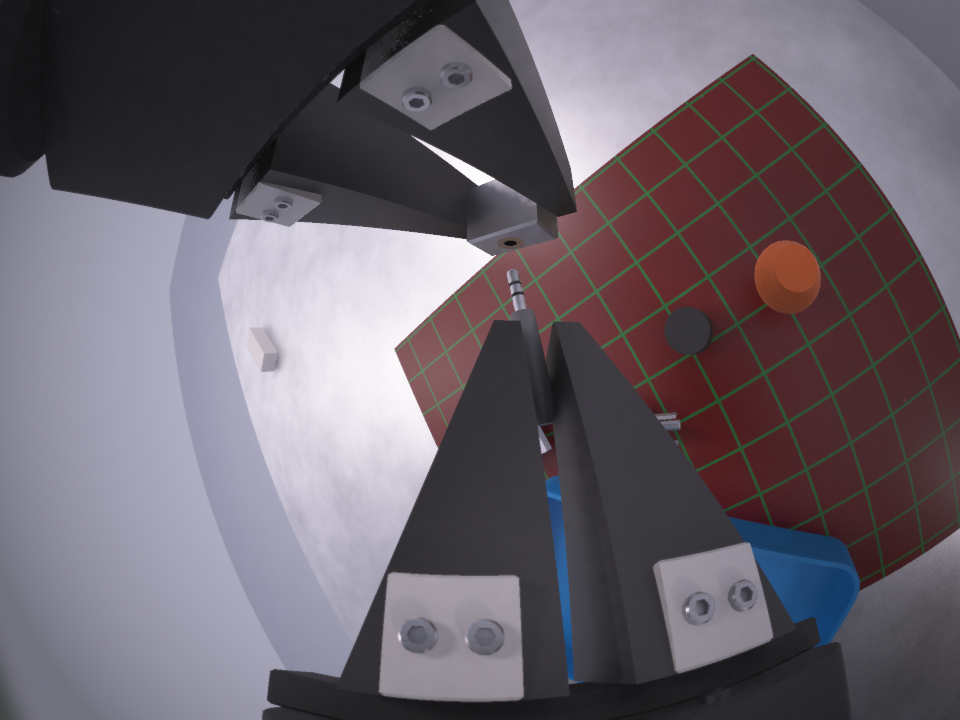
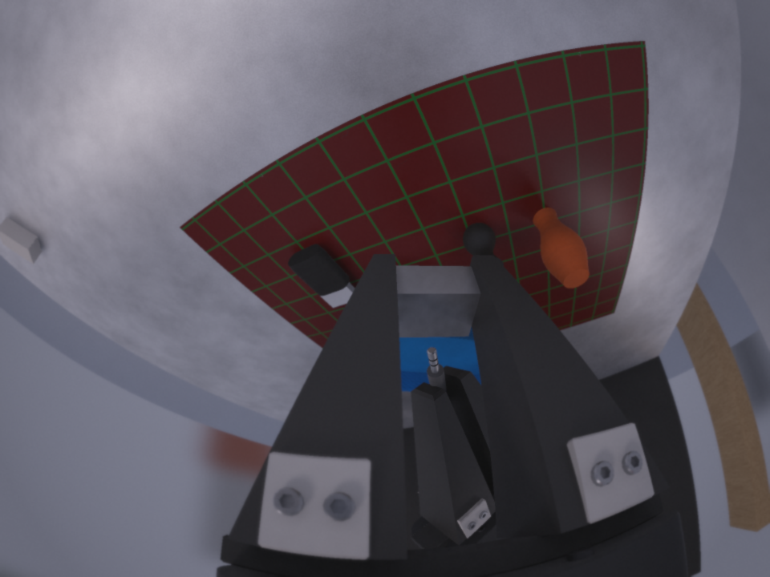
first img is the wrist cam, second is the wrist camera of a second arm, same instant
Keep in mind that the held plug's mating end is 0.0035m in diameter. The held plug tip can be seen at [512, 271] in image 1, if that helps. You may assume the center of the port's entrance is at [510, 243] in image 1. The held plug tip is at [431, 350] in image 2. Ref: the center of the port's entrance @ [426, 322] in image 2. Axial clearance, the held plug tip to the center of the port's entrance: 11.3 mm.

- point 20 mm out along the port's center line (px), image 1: [511, 303]
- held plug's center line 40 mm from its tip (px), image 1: [541, 405]
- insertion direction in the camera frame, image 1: [0.01, -0.99, 0.15]
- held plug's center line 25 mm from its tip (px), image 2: [437, 383]
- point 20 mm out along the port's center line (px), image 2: [421, 355]
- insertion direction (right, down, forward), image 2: [0.00, -0.75, -0.66]
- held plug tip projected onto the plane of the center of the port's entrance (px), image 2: [435, 330]
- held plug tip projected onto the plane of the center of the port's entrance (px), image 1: [511, 236]
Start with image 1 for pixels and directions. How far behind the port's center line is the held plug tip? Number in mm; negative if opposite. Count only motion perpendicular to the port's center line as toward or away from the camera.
-5
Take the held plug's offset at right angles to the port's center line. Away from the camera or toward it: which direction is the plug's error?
Toward the camera.
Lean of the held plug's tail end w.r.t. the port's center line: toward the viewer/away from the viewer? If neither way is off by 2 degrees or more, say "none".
toward
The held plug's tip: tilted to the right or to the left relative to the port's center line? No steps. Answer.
left
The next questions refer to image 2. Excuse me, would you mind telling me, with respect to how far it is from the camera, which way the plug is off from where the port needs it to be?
Too near the camera
